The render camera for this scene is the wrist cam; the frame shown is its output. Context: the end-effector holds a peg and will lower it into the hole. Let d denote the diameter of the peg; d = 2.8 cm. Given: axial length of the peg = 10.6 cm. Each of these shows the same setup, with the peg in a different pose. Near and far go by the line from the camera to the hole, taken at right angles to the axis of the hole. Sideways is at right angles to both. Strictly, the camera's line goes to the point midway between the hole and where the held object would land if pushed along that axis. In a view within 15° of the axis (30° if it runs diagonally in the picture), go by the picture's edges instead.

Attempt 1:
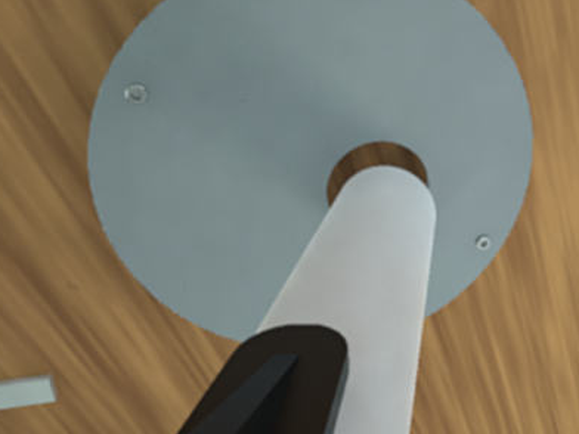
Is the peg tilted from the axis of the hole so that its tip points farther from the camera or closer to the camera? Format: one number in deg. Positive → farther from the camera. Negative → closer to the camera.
13
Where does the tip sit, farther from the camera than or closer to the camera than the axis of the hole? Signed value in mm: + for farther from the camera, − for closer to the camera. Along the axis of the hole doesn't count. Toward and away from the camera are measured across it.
3

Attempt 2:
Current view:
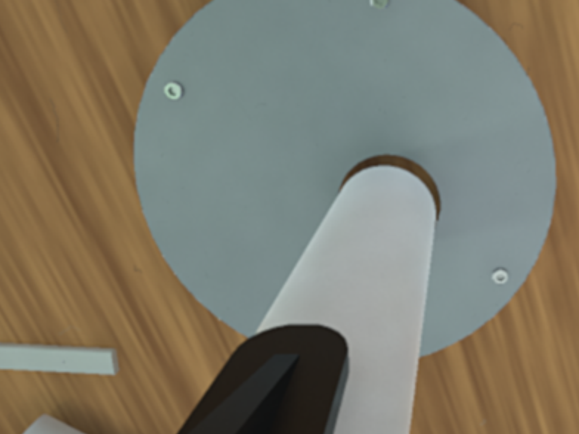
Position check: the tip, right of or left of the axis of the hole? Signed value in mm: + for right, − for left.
0
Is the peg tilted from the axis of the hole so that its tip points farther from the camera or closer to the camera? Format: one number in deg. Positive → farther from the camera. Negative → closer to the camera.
0
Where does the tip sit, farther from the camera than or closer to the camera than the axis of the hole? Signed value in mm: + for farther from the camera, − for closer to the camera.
0

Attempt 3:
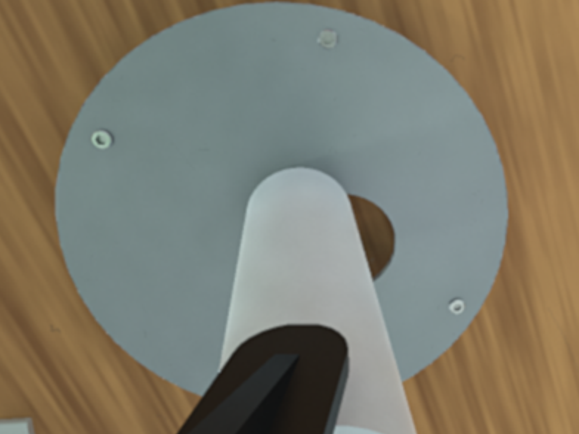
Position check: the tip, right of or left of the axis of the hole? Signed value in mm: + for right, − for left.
-12
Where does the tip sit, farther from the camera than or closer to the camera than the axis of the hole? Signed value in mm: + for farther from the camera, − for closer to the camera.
-8

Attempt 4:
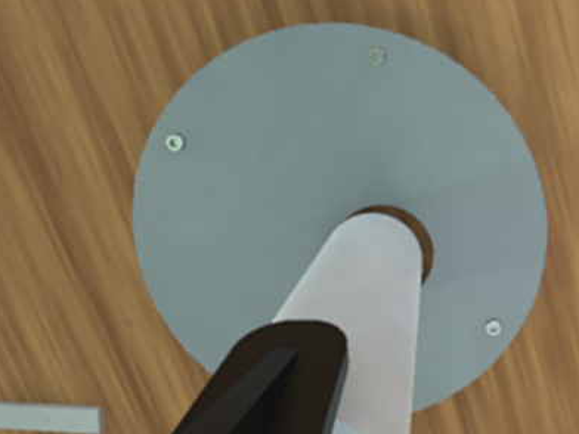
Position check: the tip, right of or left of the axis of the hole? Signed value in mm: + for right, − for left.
-2
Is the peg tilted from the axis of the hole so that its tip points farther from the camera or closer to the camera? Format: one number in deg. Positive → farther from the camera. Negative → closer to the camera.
3
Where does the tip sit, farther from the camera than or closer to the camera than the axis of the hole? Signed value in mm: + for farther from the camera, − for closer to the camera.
1

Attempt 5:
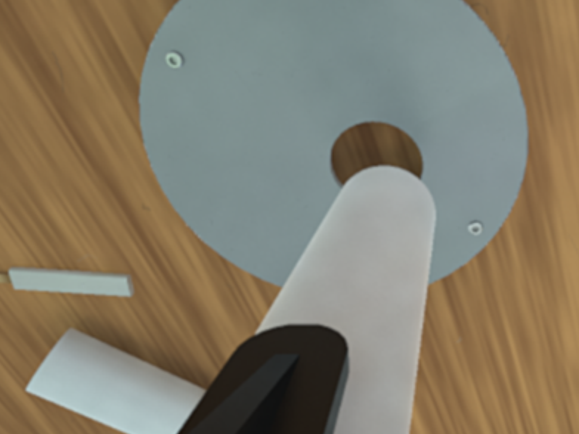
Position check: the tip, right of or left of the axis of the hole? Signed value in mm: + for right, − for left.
6
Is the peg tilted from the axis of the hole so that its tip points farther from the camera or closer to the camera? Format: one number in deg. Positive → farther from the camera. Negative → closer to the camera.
10

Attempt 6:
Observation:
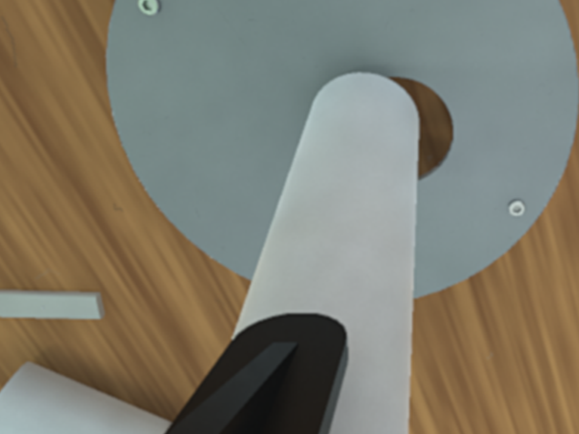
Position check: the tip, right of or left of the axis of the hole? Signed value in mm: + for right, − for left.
-9
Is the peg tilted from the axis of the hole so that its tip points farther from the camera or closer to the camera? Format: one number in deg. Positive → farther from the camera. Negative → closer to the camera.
-10
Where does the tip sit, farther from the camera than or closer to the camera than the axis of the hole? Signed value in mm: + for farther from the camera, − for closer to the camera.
-2

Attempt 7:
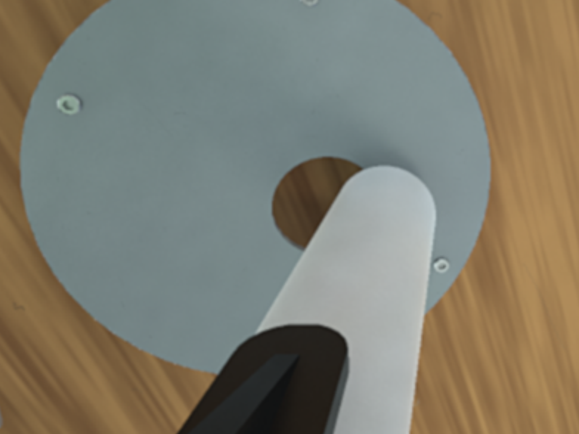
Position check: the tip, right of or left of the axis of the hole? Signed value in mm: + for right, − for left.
15
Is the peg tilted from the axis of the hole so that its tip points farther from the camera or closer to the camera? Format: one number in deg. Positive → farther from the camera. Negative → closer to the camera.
7
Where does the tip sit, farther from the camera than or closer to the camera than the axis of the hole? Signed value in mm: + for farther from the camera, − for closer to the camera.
4

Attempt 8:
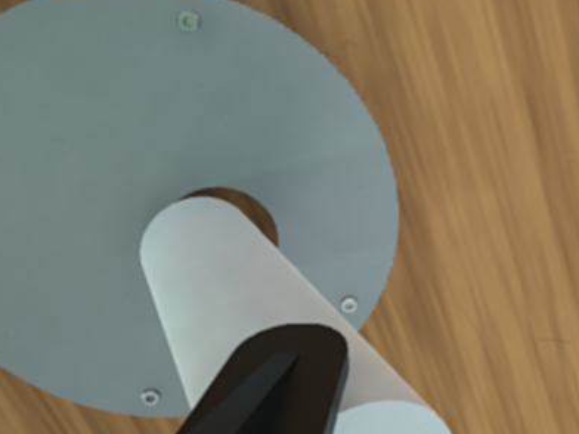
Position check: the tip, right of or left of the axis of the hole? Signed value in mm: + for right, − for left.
-4
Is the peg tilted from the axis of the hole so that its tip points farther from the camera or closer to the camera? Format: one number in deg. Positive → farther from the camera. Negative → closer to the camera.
13
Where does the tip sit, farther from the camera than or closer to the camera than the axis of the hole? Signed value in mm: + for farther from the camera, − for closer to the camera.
2
